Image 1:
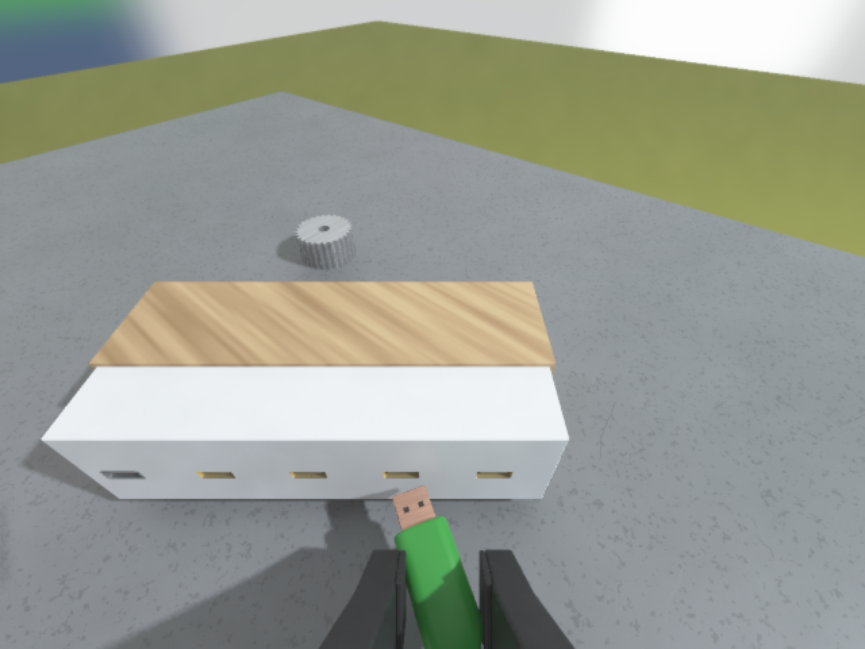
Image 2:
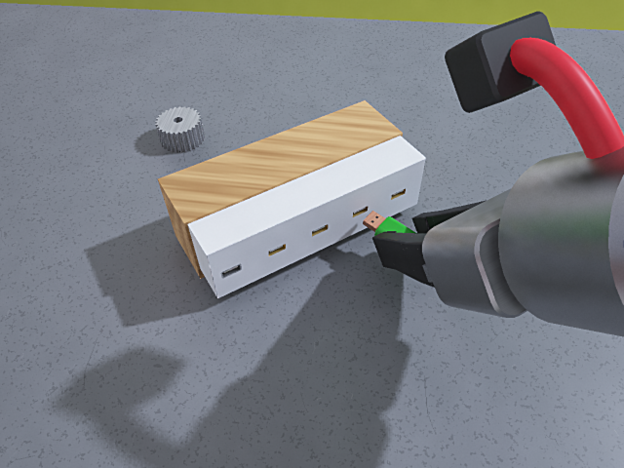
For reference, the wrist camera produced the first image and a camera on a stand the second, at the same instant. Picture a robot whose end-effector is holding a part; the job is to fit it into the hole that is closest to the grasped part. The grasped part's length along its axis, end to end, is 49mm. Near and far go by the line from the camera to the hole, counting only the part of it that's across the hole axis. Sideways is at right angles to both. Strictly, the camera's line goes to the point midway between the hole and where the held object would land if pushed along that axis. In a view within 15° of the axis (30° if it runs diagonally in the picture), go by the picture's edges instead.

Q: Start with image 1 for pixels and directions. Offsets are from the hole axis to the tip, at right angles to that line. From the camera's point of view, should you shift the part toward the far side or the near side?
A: The near side

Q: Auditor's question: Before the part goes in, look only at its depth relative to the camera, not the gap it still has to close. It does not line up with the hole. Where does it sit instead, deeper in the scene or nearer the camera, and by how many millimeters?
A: Deeper in the scene, 2 mm

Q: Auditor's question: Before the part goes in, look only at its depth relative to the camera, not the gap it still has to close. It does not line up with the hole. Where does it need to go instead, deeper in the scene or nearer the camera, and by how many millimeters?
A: Nearer the camera, 2 mm

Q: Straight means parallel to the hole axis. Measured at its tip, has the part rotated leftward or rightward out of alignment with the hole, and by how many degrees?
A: Leftward, 21°

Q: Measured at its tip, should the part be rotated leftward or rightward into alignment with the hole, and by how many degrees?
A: Rightward, 21°

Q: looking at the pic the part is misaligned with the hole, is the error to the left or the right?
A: to the right

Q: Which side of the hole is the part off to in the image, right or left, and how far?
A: Right, 3 mm

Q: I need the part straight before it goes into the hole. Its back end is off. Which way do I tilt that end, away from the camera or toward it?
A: Toward the camera.

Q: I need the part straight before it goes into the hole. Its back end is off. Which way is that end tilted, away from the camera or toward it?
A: Away from the camera.

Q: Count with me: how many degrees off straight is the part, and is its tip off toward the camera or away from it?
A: 5 degrees, toward the camera.
